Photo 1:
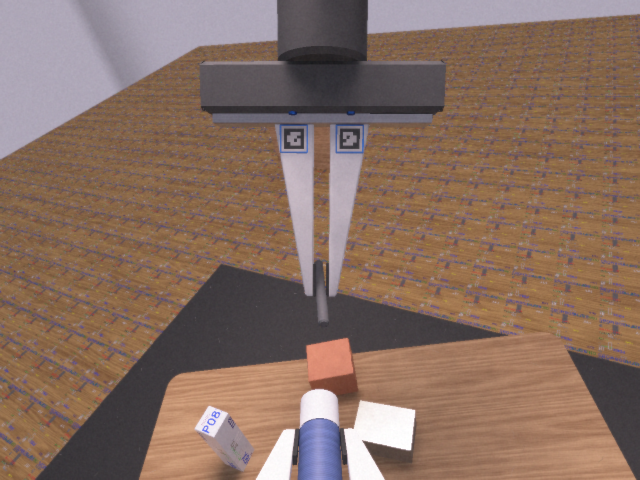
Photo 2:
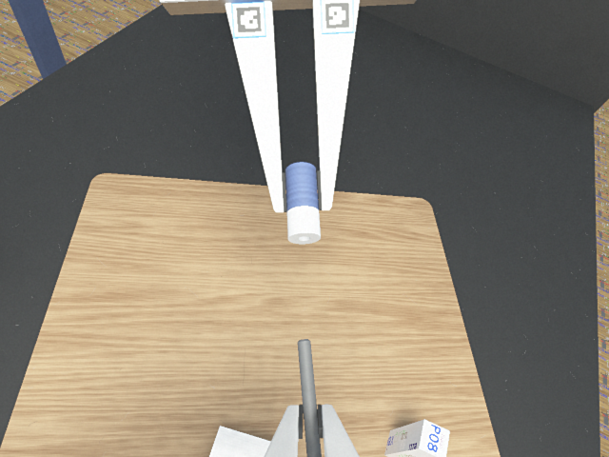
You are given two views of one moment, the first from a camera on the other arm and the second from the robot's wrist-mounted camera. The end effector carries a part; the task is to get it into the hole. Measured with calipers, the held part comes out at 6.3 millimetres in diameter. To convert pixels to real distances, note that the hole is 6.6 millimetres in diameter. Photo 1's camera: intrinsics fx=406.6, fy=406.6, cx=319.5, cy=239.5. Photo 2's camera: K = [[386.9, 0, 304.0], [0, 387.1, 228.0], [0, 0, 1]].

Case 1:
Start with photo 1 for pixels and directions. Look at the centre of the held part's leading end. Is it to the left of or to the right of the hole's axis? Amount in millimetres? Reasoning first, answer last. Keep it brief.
Tip at [323, 324], hole at [319, 402]
Gap along the axis ≈ 51.8 mm
Pushed straight in, it lands at [325, 399]
Its miss has a component of 6.2 px to the right
Scale that way ≈ 2.16 px/mm
Offset = 6.2 / 2.16 = 2.9 mm
=> 2.9 mm right
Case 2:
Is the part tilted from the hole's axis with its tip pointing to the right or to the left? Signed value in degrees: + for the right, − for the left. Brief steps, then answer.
Tip at [323, 324]
50 mm back along its center line: [319, 275]
If it were straight, that would be at [322, 275]
The difference has a component of 3.2 px to the left
At about 1.47 px/mm, that's 3.2 / 1.47 = 2.2 mm
Its back end leans asin(2.2 / 50) = 3° that way, so its tip points to the right
=> 3
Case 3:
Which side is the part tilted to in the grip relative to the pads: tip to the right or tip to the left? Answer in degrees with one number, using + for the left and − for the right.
-4
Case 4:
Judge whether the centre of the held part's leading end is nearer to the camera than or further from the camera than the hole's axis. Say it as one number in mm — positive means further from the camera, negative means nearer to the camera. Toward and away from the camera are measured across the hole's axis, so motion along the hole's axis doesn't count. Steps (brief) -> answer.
Photo 1: tip at [323, 324], hole at [319, 402]
Photo 2: tip at [303, 339], hole at [304, 238]
Let g be the gap along the axis, d the offset away from photo 1's camera, and s the offset to the right in photo 1
s ≈ 2.9 mm
In photo 1 it looks 41.3 mm out along the axis: 0.78 g - 0.63 d + 0.01 s = 41.3
In photo 2 it looks 48.1 mm out along the axis: 0.94 g + 0.35 d - 0.01 s = 48.1
Solving: g = 51.7 mm, d = -1.4 mm
=> -1.4
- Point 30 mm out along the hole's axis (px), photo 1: [319, 354]
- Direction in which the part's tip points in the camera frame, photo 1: [0.05, 0.49, -0.87]
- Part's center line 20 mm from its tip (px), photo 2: [307, 384]
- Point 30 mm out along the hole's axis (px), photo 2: [307, 294]
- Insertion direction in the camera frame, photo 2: [-0.05, -0.93, 0.37]
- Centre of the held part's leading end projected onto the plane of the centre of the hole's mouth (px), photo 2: [298, 237]
